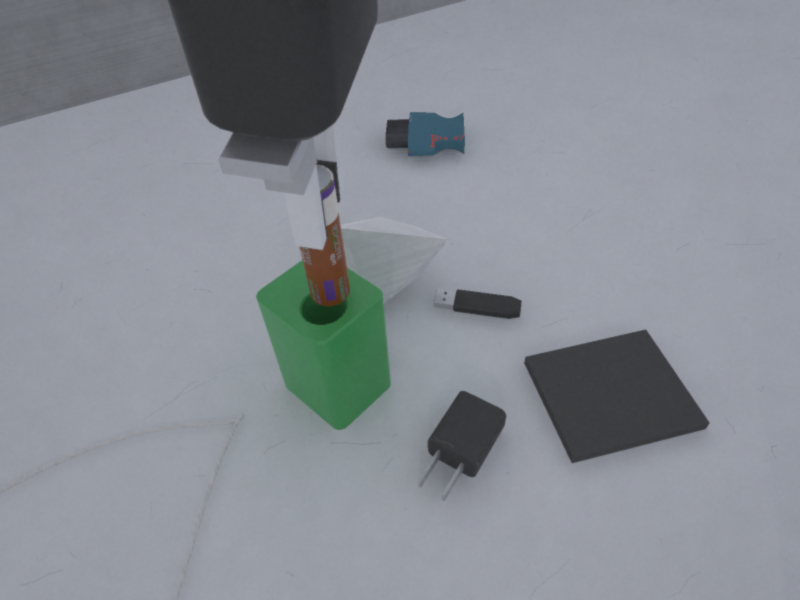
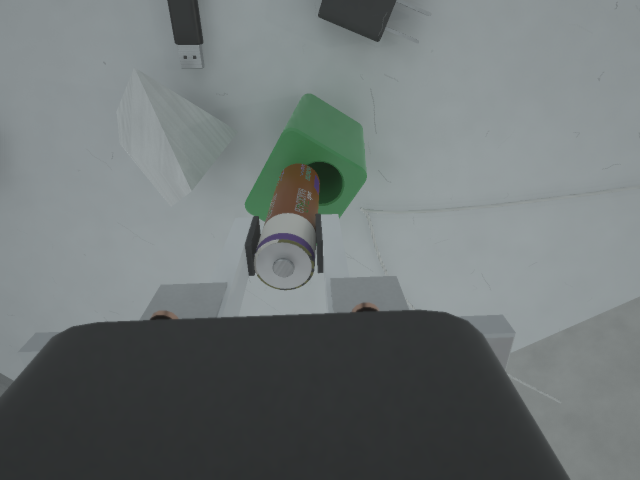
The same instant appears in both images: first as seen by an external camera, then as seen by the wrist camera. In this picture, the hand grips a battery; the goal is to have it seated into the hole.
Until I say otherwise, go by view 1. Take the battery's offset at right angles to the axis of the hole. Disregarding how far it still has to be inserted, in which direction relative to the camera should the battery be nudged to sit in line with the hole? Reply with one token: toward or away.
toward
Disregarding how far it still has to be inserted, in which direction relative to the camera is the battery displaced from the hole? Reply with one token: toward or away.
away
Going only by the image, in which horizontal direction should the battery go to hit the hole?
Leftward
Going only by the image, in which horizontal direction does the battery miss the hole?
Rightward
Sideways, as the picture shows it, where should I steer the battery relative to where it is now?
Further left
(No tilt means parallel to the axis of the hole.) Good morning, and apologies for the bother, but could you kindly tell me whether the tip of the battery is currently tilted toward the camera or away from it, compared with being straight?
Away
